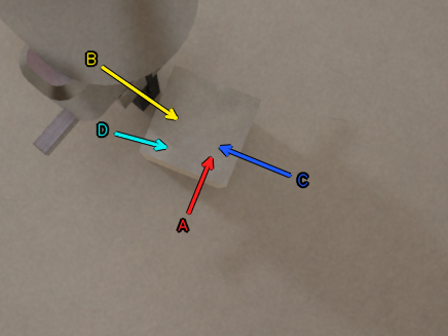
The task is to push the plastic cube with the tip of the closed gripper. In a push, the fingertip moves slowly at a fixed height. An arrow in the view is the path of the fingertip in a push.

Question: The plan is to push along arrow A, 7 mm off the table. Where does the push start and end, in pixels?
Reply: From (188, 212) to (210, 159)

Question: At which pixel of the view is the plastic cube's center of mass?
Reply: (198, 132)

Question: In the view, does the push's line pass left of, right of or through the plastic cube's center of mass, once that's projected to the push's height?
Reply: Right of it

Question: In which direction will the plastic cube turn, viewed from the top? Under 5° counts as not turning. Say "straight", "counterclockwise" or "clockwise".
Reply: counterclockwise
